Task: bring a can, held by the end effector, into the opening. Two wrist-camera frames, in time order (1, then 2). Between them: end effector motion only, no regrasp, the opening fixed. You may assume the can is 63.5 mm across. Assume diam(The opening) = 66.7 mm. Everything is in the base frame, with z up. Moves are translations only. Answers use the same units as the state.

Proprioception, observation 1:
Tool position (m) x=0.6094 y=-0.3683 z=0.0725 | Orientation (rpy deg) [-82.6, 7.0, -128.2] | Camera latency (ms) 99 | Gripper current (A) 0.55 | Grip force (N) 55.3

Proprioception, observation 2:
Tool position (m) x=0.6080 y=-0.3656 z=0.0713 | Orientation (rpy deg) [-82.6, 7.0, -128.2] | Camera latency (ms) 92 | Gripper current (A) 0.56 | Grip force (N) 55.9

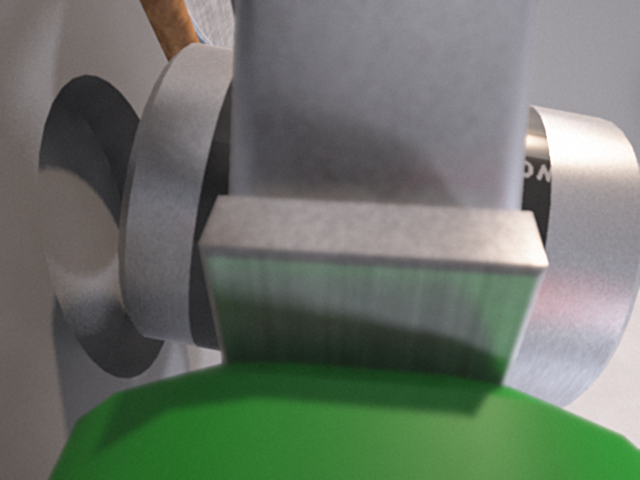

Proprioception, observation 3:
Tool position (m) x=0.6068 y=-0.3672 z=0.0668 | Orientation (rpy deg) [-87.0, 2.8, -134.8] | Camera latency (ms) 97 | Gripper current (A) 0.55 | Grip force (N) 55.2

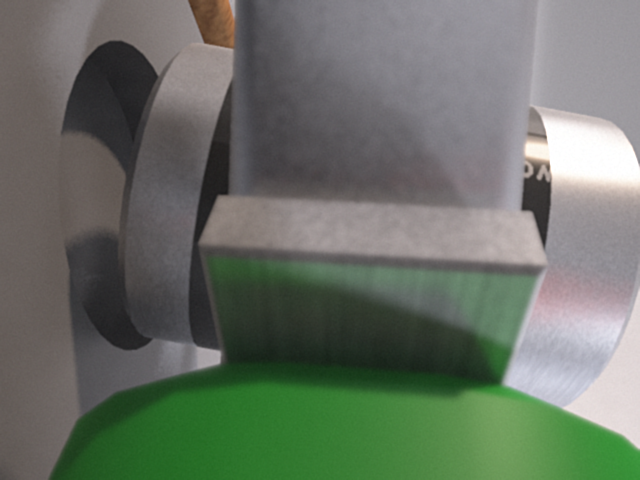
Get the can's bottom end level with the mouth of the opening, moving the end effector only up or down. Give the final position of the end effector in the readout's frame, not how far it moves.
x=0.6068 y=-0.3672 z=0.0589
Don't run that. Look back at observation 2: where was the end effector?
x=0.6080 y=-0.3656 z=0.0713
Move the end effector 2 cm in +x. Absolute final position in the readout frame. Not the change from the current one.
x=0.6268 y=-0.3672 z=0.0668
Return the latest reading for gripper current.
0.55 A
